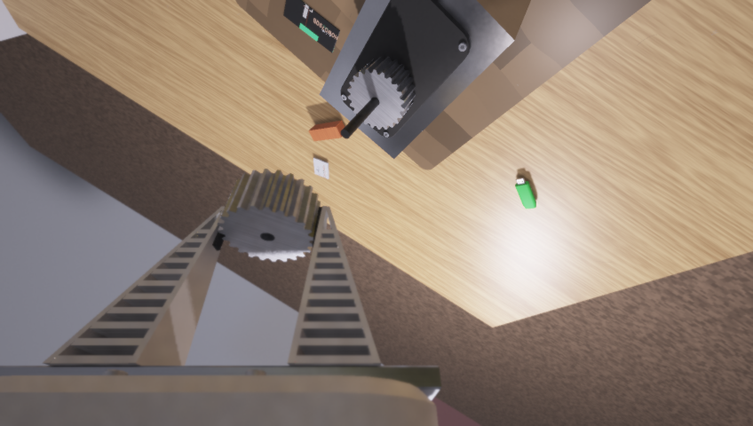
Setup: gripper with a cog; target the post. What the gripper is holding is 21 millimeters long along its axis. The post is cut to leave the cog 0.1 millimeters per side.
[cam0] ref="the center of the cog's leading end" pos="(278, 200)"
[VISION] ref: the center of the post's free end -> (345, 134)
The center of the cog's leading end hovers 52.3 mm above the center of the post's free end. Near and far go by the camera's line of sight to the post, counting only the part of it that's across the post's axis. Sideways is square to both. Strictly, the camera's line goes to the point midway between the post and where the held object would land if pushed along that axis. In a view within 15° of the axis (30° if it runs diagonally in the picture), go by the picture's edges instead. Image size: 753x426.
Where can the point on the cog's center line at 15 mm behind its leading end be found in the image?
(270, 226)
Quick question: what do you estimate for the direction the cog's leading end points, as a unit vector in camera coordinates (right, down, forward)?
[0.00, -0.76, 0.65]
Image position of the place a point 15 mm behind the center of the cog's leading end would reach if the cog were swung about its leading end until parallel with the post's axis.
(257, 223)
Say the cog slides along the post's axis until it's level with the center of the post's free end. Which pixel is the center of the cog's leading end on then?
(334, 140)
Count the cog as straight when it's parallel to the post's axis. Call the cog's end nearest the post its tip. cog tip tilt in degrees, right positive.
-19
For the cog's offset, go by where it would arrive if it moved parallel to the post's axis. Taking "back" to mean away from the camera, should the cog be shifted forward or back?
forward
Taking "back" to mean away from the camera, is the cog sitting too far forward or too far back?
too far back
